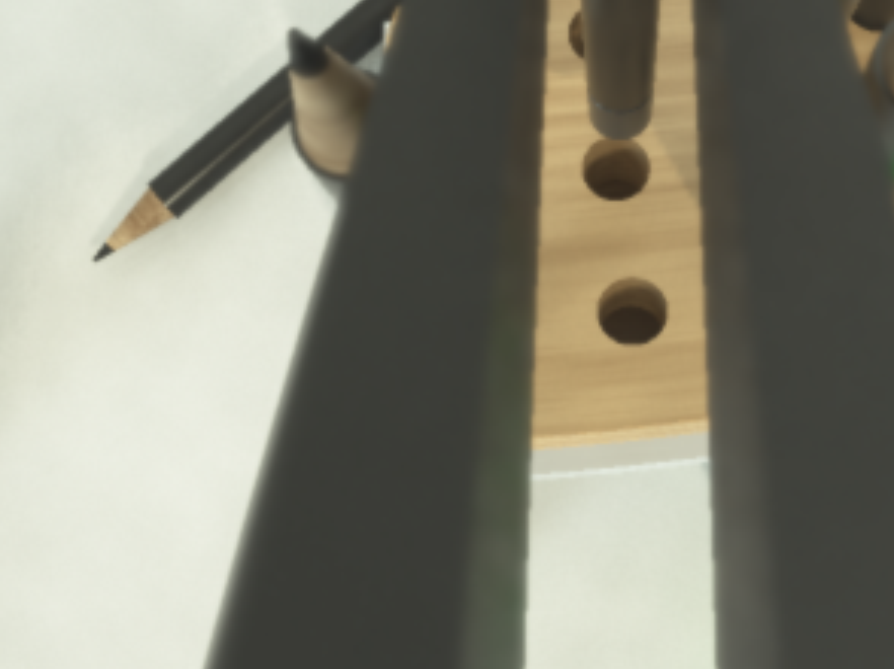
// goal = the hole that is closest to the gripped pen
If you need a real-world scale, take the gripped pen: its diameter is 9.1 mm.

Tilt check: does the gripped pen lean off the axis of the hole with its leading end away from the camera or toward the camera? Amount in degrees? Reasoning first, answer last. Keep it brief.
Leading end at (620, 112)
30 mm back along its center line: (620, 35)
If it were straight, that would be at (620, 35)
The difference has a component of 0.0 px toward the camera
At about 7.62 px/mm, that's 0.0 / 7.62 = 0.0 mm
Its rear end leans asin(0.0 / 30) = 0° that way
Answer: 0°

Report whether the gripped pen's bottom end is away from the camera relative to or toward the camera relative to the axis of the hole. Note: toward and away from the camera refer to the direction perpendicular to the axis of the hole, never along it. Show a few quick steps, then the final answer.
Leading end at (620, 112), hole at (616, 168)
Gap along the axis ≈ 14.3 mm
Pushed straight in, it lands at (620, 141)
Its miss has a component of 27.1 px away from the camera
Scale that way ≈ 6.24 px/mm
Offset = 27.1 / 6.24 = 4.3 mm
Answer: away
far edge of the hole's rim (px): (615, 135)
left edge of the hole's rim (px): (581, 168)
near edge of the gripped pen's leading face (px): (620, 135)
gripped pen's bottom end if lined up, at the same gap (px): (615, 141)
